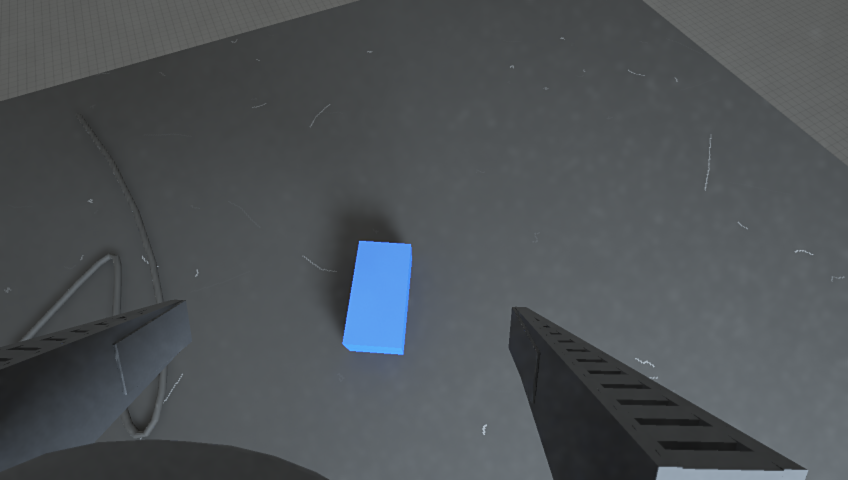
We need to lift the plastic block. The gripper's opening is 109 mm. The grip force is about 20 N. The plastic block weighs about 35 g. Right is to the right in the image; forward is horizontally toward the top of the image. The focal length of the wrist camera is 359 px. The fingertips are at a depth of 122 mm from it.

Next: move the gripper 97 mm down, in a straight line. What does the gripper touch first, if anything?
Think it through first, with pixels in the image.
Path of the gripper's tip: [349, 324] to [379, 361]
Height above the table: 87 mm to -9 mm
After 83 mm, a finger hits the table at [271, 368].
Answer: The table

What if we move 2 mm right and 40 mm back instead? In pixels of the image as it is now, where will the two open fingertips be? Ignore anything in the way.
[157, 457] and [531, 466]

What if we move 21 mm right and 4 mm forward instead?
[253, 310] and [570, 317]

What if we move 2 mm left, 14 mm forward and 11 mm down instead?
[210, 291] and [494, 297]

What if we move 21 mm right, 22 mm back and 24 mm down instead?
[267, 395] and [559, 401]

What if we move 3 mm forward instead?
[192, 310] and [508, 317]

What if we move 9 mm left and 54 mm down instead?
[235, 347] and [465, 352]

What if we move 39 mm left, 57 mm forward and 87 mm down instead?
[233, 262] and [407, 265]
